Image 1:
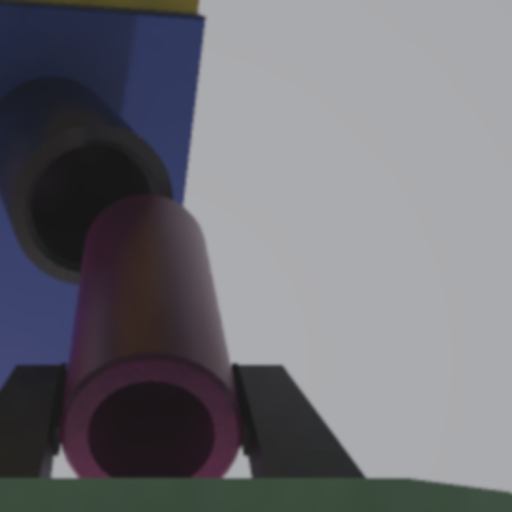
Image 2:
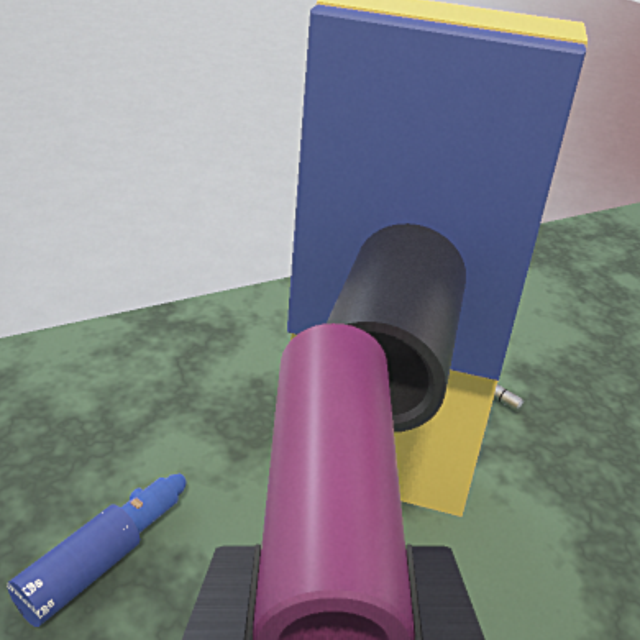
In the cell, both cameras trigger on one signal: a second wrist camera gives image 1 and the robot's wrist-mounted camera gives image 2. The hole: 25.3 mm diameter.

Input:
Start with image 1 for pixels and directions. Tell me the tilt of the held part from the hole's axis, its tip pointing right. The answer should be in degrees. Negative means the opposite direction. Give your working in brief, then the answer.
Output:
Tip at [145, 253]
50 mm back along its center line: [149, 373]
If it were straight, that would be at [228, 369]
The difference has a component of 76.9 px left
At about 6.27 px/mm, that's 76.9 / 6.27 = 12.3 mm
Its back end leans asin(12.3 / 50) = 14° that way, so its tip points right
Answer: 14

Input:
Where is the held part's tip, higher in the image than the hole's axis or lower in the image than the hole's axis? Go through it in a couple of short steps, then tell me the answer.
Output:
Tip at [145, 253], hole at [93, 208]
Gap along the axis ≈ 7.7 mm
Pushed straight in, it lands at [136, 240]
Its miss has a component of 35.8 px toward the bottom of the picture
Scale that way ≈ 4.61 px/mm
Offset = 35.8 / 4.61 = 7.8 mm
Answer: Lower

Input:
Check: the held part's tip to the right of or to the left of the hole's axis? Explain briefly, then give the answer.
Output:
Tip at [145, 253], hole at [93, 208]
Gap along the axis ≈ 7.7 mm
Pushed straight in, it lands at [136, 240]
Its miss has a component of 42.0 px right
Scale that way ≈ 4.71 px/mm
Offset = 42.0 / 4.71 = 8.9 mm
Answer: Right
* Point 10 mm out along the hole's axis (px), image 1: [104, 224]
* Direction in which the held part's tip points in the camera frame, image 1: [0.00, -0.47, 0.88]
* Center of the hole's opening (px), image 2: [376, 379]
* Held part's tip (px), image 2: [333, 367]
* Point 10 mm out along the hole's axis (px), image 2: [368, 406]
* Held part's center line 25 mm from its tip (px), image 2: [333, 444]
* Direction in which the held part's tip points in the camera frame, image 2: [0.00, -0.49, 0.87]
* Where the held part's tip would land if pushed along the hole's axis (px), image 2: [341, 348]
